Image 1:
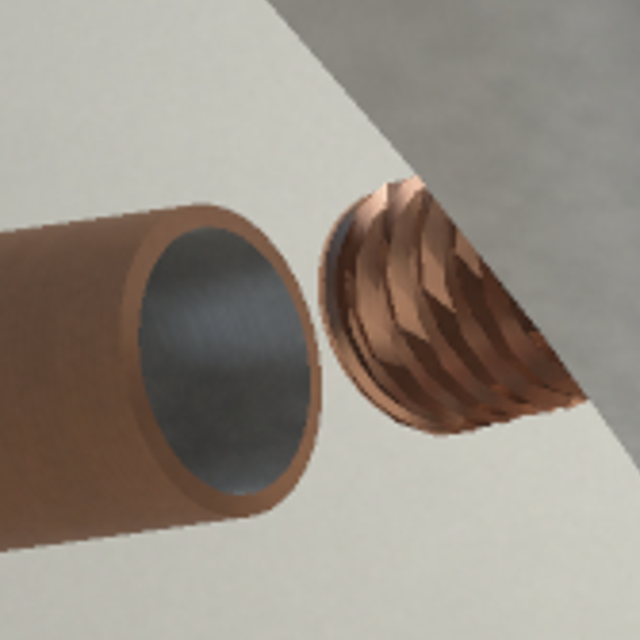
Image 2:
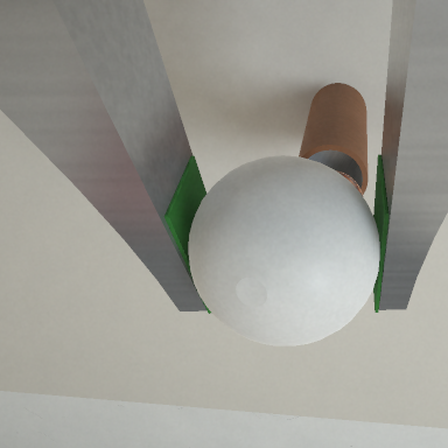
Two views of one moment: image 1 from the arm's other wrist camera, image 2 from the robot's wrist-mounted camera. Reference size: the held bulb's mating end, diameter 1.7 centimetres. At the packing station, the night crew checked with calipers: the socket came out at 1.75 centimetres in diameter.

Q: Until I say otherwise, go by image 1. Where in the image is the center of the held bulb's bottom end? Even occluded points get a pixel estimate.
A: (425, 311)
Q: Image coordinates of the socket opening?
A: (233, 360)
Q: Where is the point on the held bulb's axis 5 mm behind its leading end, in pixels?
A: (484, 293)
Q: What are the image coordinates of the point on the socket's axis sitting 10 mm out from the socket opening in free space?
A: (387, 338)
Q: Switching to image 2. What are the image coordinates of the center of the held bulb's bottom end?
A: (332, 202)
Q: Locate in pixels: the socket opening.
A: (331, 179)
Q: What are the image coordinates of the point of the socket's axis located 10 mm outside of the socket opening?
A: (329, 199)
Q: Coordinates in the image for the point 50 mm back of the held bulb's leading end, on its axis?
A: (257, 286)
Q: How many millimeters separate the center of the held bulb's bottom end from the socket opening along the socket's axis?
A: 12.7 mm
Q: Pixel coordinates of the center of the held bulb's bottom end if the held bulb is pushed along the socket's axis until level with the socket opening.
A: (334, 176)
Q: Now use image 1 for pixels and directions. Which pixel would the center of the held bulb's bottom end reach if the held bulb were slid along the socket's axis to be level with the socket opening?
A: (230, 339)
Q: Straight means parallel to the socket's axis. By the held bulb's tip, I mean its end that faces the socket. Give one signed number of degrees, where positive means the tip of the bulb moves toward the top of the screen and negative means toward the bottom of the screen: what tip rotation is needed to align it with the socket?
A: 7
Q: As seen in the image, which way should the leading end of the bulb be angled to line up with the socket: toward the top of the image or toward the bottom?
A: top
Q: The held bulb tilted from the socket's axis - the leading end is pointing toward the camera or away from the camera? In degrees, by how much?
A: Away, 21°
